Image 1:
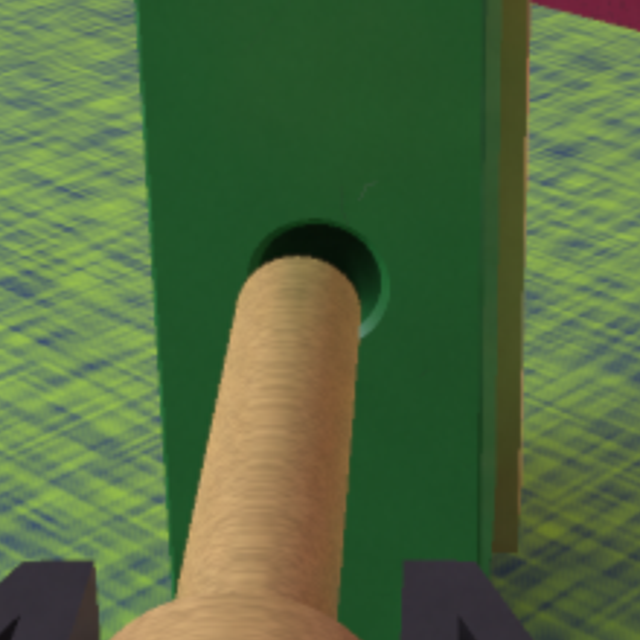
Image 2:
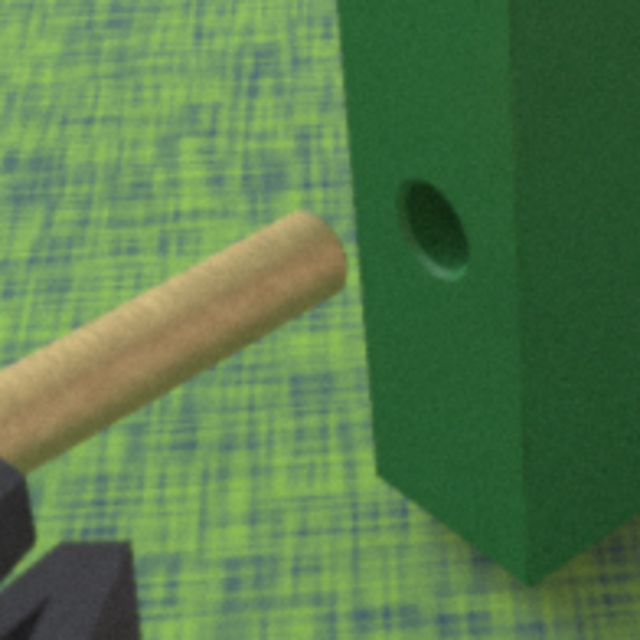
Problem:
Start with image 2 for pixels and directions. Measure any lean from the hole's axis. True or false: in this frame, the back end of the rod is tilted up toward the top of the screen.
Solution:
False
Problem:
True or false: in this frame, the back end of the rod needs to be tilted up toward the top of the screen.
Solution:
True
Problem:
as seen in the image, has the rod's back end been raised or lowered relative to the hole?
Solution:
it's been lowered.
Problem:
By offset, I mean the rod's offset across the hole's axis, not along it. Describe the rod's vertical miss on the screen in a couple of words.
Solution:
Too far up
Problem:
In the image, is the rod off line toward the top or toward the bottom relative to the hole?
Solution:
Toward the top
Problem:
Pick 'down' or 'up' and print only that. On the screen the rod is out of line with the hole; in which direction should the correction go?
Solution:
down
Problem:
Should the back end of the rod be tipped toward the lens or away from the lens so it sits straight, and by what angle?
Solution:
Away from the lens, 3°
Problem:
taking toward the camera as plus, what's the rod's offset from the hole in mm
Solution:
+4 mm
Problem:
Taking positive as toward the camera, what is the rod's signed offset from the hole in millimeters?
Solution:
+4 mm
